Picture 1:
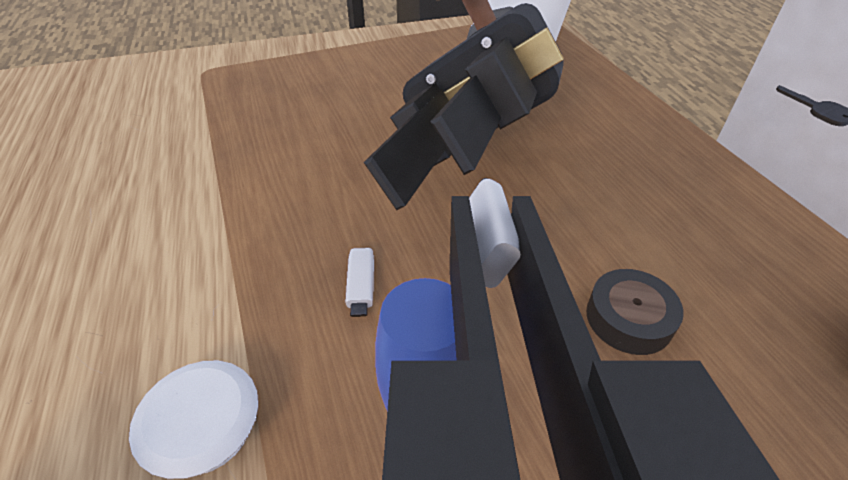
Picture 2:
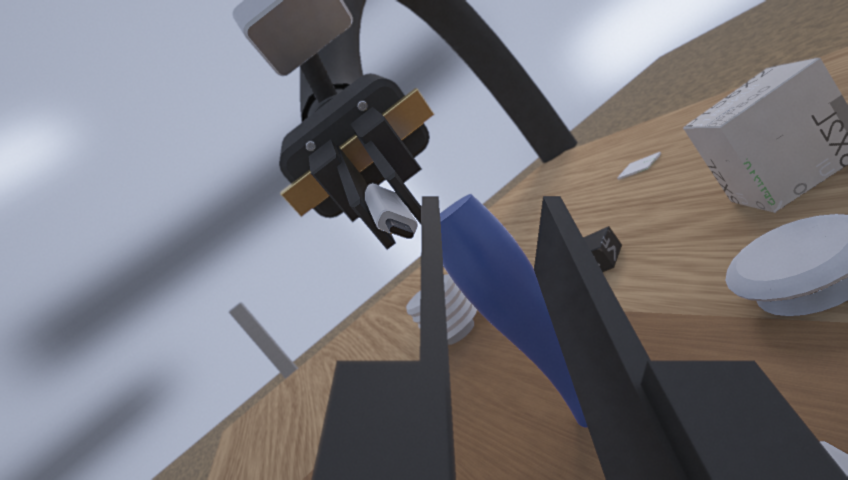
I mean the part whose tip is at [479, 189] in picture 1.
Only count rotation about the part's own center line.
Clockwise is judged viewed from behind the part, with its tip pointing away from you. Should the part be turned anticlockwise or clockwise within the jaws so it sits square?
anticlockwise

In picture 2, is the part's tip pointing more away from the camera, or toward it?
toward

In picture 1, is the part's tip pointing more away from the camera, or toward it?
away

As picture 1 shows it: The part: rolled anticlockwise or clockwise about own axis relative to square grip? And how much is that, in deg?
29.8 degrees clockwise
